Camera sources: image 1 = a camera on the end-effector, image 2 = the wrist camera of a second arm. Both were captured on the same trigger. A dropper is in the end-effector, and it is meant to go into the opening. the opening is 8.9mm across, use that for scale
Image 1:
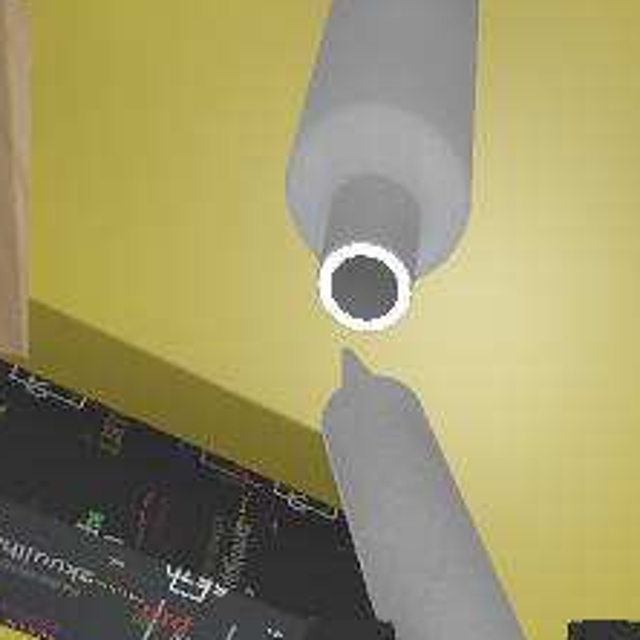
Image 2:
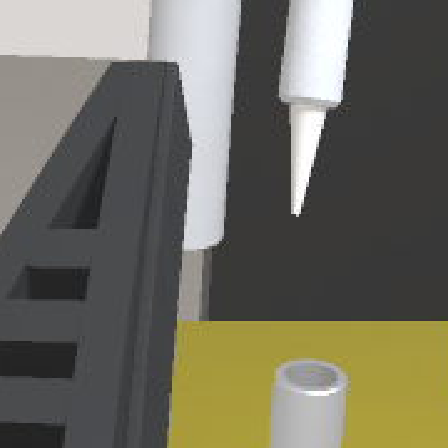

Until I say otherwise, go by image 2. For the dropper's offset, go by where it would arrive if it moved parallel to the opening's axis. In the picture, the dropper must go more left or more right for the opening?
More right
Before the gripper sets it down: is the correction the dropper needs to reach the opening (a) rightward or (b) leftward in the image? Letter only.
a
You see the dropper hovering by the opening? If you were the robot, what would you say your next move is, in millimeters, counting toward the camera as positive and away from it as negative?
+4.3 mm
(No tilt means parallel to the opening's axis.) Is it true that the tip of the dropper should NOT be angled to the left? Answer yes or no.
yes
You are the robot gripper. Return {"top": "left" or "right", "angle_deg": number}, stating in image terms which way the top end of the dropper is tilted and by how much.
{"top": "right", "angle_deg": 2}
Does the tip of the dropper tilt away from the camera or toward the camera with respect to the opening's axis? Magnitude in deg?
toward, 16 degrees
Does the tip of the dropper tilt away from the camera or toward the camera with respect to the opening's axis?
toward
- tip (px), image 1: (346, 352)
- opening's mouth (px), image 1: (364, 288)
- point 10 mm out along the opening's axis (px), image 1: (358, 329)
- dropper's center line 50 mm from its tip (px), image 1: (434, 591)
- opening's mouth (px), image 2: (311, 375)
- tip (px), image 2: (295, 214)
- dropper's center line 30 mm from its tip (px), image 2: (318, 30)
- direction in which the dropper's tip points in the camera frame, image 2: [-0.12, 0.99, 0.00]
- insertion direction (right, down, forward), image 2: [-0.10, 0.96, 0.28]
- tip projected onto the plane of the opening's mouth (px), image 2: (283, 361)
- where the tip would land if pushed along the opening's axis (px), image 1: (364, 239)
